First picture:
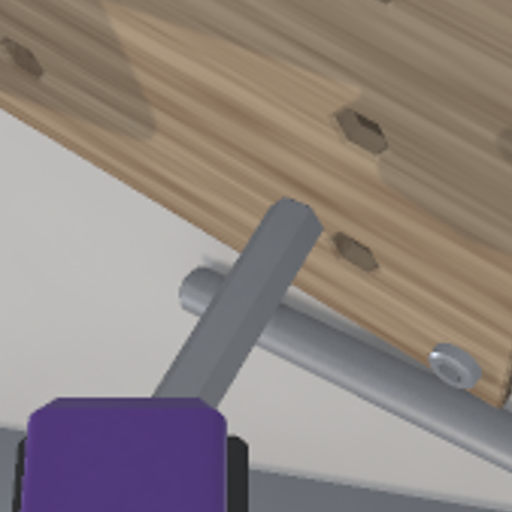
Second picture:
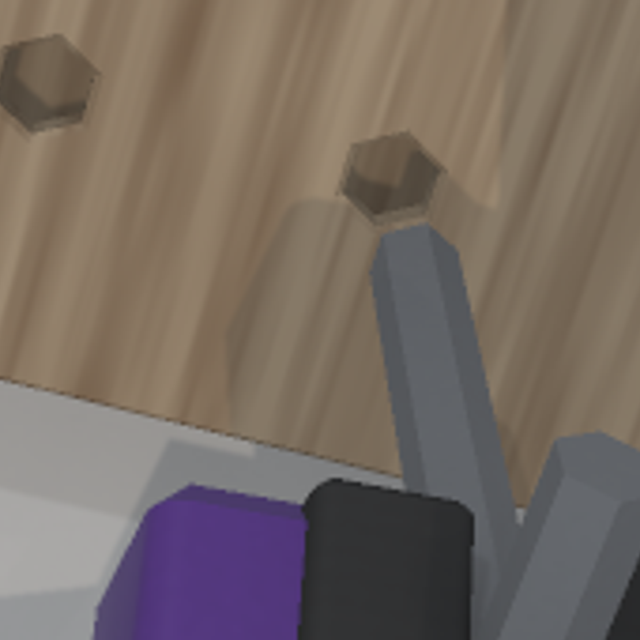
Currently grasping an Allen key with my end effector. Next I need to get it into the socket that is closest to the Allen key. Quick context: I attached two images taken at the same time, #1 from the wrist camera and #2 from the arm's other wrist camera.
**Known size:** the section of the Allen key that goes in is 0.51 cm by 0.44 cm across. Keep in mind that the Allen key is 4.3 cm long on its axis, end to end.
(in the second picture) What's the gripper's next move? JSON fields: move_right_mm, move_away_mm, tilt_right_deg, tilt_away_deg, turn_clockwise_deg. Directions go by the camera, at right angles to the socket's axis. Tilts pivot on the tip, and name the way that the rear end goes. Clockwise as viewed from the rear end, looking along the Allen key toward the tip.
{"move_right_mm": -0.5, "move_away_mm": -1.0, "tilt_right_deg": -1, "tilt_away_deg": -10, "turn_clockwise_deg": 1}
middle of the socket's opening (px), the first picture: (359, 134)
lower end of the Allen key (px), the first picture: (298, 215)
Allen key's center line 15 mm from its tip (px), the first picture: (217, 348)
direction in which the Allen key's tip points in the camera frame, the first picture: [0.45, -0.73, 0.51]
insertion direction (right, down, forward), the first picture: [0.59, -0.71, 0.39]
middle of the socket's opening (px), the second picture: (391, 183)
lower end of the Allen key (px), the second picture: (413, 258)
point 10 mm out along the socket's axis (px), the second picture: (400, 240)
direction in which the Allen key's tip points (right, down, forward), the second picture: [-0.17, -0.49, 0.86]
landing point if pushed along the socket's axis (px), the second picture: (402, 198)
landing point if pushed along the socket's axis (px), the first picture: (366, 132)
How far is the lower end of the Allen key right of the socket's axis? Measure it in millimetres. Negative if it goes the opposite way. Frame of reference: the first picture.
0.3
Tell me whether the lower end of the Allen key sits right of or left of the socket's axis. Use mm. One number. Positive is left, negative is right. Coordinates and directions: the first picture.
-0.3
